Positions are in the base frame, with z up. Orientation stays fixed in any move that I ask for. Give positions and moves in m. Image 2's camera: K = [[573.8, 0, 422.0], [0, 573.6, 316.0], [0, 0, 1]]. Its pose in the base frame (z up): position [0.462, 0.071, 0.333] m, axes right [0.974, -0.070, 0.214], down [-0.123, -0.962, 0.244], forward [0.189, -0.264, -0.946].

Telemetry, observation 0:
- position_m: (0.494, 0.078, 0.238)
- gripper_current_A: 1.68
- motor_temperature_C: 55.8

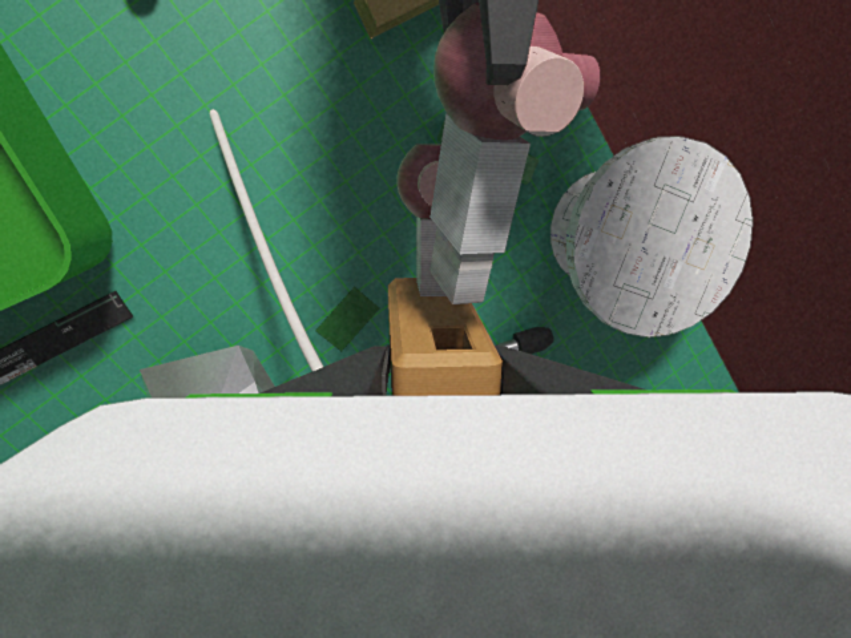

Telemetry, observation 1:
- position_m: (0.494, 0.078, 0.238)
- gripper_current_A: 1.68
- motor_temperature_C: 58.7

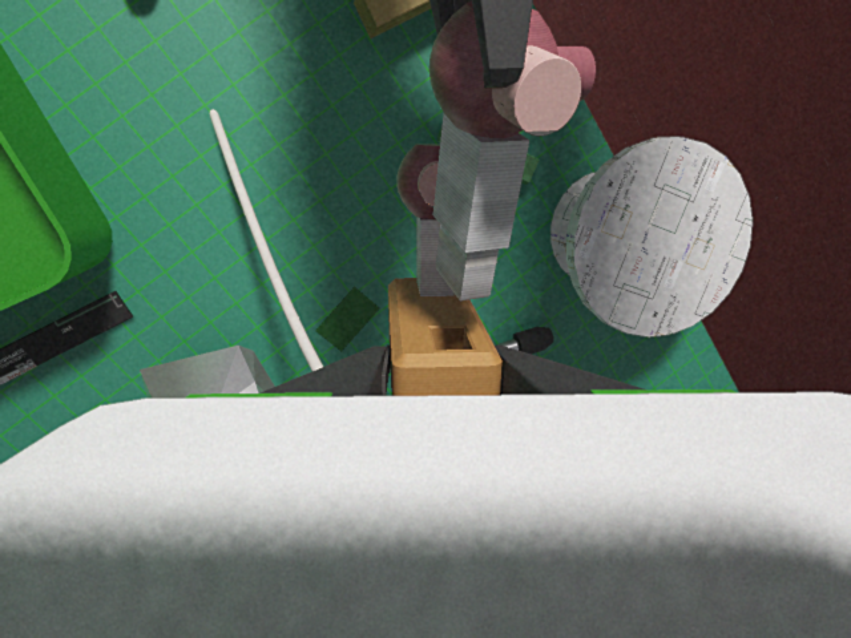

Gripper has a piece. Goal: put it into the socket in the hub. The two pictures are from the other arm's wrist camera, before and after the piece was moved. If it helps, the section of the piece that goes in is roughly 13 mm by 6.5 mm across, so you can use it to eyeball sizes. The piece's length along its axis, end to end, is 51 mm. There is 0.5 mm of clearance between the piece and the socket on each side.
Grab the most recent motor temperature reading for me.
58.7 C
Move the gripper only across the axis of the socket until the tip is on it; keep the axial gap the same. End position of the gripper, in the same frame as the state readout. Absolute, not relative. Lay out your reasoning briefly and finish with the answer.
Now at (0.494, 0.078, 0.238)
Move by (-0.002, 0.000, -0.002)
x: 0.494 - 0.002 = 0.492
y: 0.078 + 0.000 = 0.078
z: 0.238 - 0.002 = 0.236
Answer: (0.492, 0.078, 0.236)
